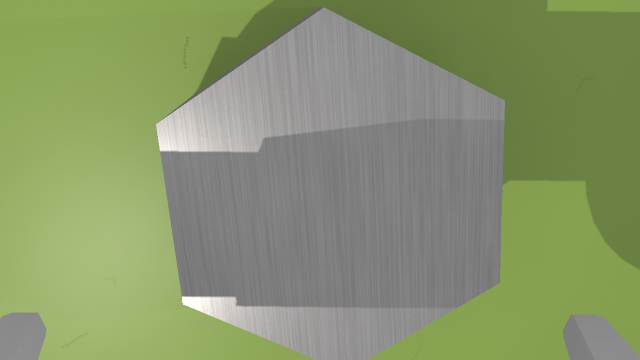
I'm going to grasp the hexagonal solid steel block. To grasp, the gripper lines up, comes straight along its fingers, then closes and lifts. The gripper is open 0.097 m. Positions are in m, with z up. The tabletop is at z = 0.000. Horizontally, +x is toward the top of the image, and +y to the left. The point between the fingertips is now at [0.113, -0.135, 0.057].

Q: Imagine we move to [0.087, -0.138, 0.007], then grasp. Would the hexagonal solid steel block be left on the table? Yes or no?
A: Yes

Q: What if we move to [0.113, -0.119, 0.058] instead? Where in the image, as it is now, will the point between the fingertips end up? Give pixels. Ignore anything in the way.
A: [220, 325]

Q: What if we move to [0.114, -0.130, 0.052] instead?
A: [278, 301]

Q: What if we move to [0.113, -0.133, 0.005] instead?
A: [300, 221]

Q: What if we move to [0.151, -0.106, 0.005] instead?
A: [189, 76]

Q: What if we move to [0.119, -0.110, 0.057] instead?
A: [167, 293]
